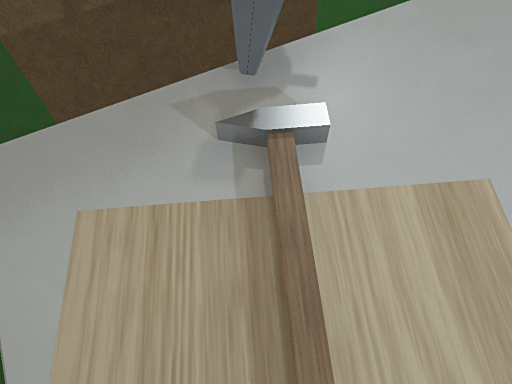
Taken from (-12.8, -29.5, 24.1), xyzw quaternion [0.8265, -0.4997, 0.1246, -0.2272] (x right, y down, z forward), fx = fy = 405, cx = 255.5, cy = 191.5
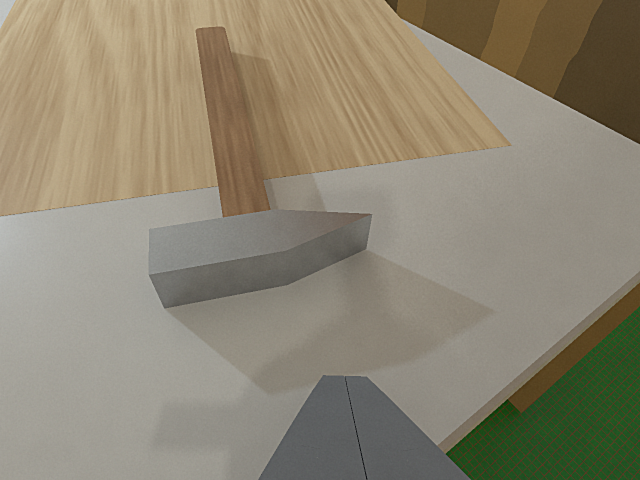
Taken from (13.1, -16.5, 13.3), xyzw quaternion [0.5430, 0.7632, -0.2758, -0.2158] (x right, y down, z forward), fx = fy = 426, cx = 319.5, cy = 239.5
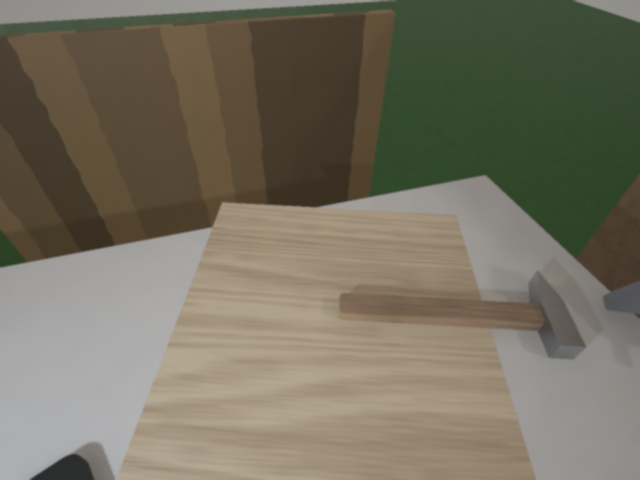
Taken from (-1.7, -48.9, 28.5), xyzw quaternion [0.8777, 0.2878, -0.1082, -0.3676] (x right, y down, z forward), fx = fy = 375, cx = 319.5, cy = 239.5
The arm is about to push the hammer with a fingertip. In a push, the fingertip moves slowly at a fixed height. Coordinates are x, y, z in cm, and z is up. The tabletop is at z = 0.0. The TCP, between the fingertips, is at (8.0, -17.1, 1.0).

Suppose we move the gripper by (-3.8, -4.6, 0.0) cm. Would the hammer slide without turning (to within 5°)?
Yes.

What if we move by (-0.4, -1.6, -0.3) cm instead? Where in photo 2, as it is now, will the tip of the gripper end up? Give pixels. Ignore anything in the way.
(296, 359)

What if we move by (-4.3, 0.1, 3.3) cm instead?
(395, 209)

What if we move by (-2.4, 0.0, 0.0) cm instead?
(364, 317)
